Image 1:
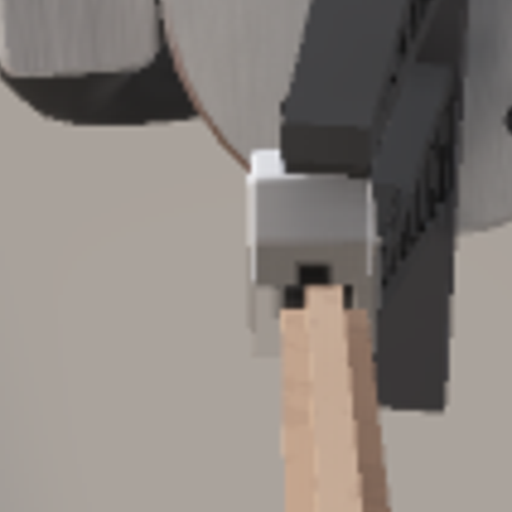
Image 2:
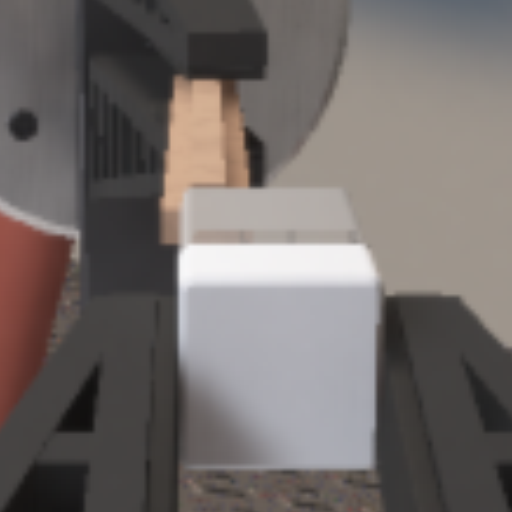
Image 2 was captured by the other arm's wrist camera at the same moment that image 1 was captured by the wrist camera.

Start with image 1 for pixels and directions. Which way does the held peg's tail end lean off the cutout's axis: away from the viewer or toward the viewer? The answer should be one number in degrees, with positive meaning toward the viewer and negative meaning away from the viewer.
0

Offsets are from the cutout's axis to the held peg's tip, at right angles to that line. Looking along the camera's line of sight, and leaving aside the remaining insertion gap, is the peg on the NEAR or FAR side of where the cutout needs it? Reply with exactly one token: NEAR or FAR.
NEAR
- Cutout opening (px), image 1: (313, 301)
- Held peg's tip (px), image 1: (323, 325)
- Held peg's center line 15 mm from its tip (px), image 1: (329, 409)
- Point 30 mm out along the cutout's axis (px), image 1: (323, 463)
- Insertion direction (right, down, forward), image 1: [0.00, -0.55, 0.83]
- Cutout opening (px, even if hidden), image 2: (265, 266)
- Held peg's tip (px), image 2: (207, 226)
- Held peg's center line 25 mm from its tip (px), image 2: (206, 162)
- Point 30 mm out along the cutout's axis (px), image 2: (253, 177)
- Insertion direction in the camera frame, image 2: [0.00, 0.20, -0.98]
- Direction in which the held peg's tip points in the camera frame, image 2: [0.00, 0.20, -0.98]
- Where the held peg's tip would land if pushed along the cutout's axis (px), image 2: (207, 273)
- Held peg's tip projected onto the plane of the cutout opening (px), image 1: (319, 260)
